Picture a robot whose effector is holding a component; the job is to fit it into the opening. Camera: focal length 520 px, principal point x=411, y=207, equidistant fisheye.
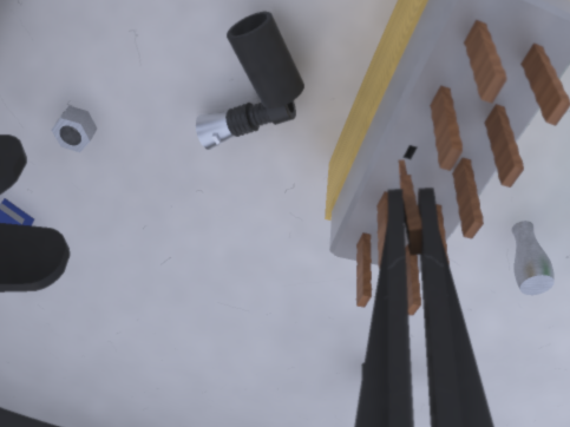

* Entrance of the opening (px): x=410, y=152
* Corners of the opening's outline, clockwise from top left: x=409, y=145, x=417, y=147, x=410, y=159, x=403, y=157
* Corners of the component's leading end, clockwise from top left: x=398, y=159, x=404, y=159, x=405, y=173, x=399, y=173
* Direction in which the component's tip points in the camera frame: [-0.10, -0.50, 0.86]
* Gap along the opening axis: 0.91 cm
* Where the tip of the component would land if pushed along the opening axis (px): x=400, y=147
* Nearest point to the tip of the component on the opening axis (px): x=411, y=171

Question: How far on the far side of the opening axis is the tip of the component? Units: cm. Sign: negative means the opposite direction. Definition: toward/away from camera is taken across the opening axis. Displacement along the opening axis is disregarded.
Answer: -0.23

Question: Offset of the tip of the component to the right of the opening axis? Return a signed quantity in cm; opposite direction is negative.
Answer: -0.31

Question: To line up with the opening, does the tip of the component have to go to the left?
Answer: No

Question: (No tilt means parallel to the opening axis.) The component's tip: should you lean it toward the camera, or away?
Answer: toward

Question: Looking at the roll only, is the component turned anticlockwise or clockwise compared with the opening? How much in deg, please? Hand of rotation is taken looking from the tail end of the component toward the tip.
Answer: Anticlockwise, 23°

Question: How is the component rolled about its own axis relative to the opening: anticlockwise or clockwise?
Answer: Anticlockwise

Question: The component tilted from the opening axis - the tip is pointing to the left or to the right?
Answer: Left

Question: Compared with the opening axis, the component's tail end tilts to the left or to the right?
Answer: Right

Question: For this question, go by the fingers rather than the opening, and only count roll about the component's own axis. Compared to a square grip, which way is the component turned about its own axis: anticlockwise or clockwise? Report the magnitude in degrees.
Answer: Anticlockwise, 1°
